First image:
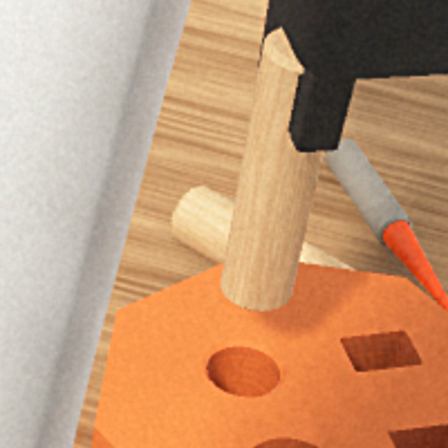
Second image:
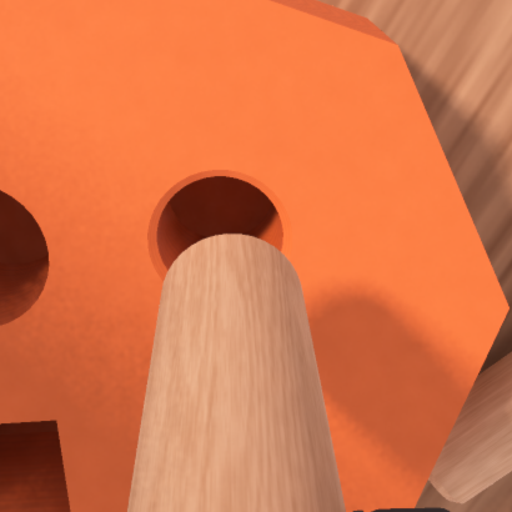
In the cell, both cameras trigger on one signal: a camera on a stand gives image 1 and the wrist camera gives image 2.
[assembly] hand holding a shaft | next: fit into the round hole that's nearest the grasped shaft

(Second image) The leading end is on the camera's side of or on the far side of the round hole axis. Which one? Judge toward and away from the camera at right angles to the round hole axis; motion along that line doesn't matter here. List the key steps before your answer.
The second image: leading end at (231, 296), round hole at (220, 240)
The first image: leading end at (255, 291), round hole at (244, 367)
Let g be the gap along the axis, d the offset away from the second image's camera, and s the offset to the right in the second image
s ≈ 2.1 mm
In the second image it looks 9.2 mm out along the axis: 0.32 g + 0.95 d - 0.02 s = 9.2
In the first image it looks 24.2 mm out along the axis: 0.74 g + 0.25 d + 0.62 s = 24.2
Solving: g = 31.2 mm, d = -0.8 mm
Answer: camera's side
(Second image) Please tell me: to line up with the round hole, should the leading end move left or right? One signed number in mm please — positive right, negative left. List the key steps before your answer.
Leading end at (231, 296), round hole at (220, 240)
Gap along the axis ≈ 31.0 mm
Pushed straight in, it lands at (230, 237)
Its miss has a component of 10.7 px right
Scale that way ≈ 5.21 px/mm
Offset = 10.7 / 5.21 = 2.1 mm
Answer: -2.1
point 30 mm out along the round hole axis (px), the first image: (258, 298)
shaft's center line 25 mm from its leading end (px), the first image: (268, 228)
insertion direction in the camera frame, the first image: [-0.06, 0.65, 0.76]
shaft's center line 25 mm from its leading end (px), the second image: (233, 362)
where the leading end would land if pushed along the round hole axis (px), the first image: (240, 363)
